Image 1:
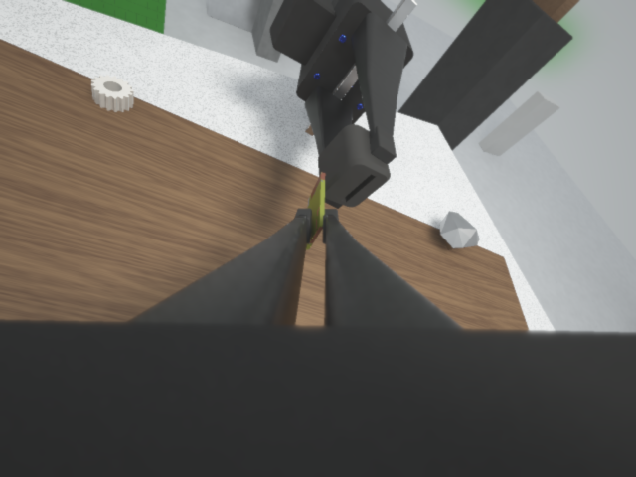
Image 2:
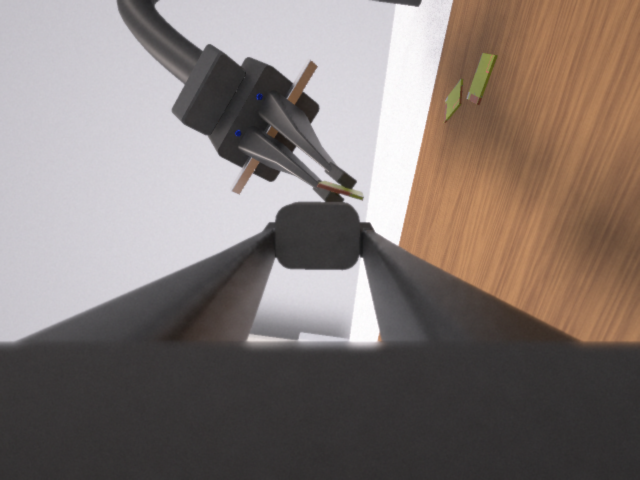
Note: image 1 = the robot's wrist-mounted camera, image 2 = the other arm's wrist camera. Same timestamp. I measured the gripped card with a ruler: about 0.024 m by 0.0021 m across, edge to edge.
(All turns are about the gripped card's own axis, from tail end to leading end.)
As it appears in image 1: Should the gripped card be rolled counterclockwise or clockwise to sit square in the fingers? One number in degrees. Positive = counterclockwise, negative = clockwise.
18
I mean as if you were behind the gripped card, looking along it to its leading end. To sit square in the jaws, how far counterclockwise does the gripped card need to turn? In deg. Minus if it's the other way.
18
